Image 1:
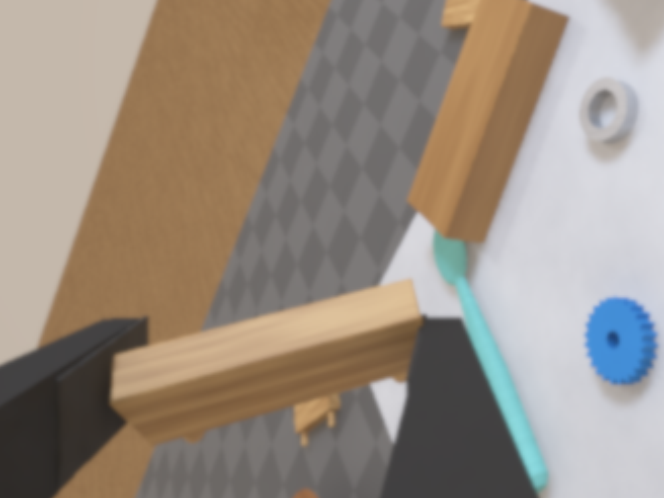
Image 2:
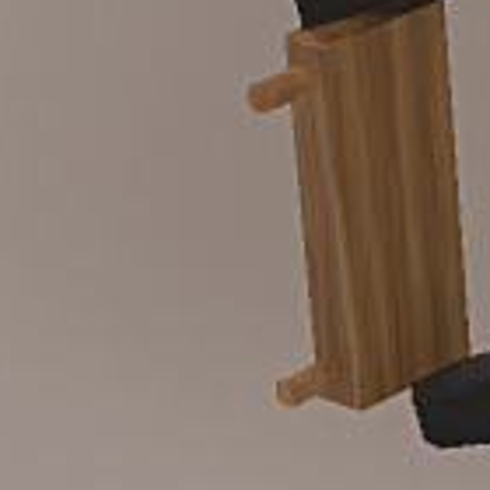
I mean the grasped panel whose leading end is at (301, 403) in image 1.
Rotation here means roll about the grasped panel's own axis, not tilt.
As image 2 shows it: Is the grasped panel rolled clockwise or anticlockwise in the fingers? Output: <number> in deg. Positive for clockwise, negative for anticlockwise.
16

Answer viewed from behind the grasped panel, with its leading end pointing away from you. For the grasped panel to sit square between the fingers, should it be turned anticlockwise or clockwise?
Clockwise

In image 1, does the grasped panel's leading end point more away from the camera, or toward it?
Away
